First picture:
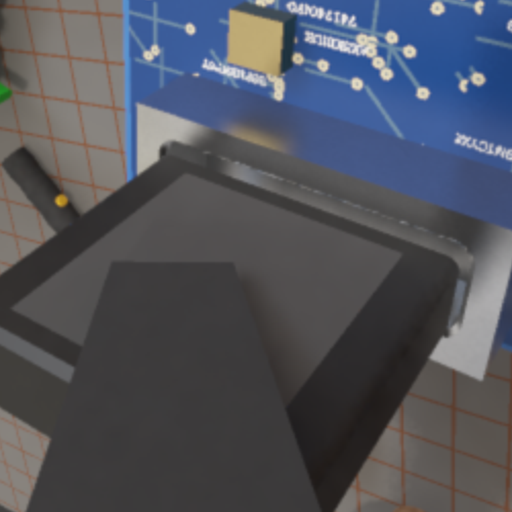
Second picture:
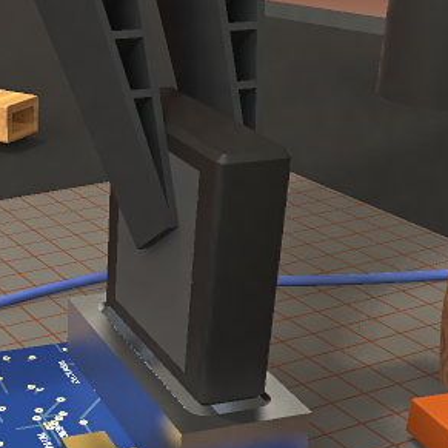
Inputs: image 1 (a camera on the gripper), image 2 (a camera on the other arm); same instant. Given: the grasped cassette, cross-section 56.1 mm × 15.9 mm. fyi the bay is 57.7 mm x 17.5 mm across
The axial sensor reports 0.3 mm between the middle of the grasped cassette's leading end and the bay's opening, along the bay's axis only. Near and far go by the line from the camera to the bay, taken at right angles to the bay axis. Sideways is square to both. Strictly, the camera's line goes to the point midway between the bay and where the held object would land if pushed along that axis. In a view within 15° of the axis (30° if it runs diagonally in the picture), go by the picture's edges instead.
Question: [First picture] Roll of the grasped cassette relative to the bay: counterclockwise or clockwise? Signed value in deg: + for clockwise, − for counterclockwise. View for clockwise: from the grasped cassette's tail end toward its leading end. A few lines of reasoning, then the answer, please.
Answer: Across its leading end, its midline runs from (171, 186) to (447, 292)
Matched to the bay, that would run from (171, 186) to (447, 292)
So it's rolled about 0°
So: 0
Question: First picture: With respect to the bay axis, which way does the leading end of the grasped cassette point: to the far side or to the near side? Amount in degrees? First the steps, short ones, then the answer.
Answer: If it were straight, the grasped cassette would be seen about 42° from end-on
It's seen about 42° from end-on
Its tail end leans 42 - 42 = 0°
So: 0 degrees
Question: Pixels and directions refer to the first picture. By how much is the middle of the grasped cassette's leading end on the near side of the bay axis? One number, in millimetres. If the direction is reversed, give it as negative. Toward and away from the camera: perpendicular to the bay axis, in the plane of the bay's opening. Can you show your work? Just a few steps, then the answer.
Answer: The first picture: leading end at (297, 235), bay at (298, 233)
The second picture: leading end at (178, 347), bay at (177, 348)
Let g be the gap along the axis, d the offset away from the first picture's camera, and s the offset to the right in the first picture
s ≈ 0.1 mm
In the first picture it looks 0.4 mm out along the axis: 0.67 g + 0.74 d = 0.4
In the second picture it looks 0.3 mm out along the axis: 0.89 g - 0.03 d + 0.45 s = 0.3
Solving: g = 0.3 mm, d = 0.3 mm
So: -0.3
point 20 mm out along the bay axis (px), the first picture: (238, 294)
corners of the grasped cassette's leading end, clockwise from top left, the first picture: (171, 156), (454, 260), (440, 324), (170, 215)
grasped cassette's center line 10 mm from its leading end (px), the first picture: (269, 264)
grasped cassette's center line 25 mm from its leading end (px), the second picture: (185, 246)
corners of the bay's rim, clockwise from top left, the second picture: (98, 304), (161, 295), (271, 402), (195, 415)
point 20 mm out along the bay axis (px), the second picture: (182, 269)
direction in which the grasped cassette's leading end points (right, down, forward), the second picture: [0.01, 0.88, 0.47]
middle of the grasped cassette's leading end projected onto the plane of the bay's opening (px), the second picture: (178, 348)
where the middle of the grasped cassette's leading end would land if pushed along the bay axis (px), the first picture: (298, 234)
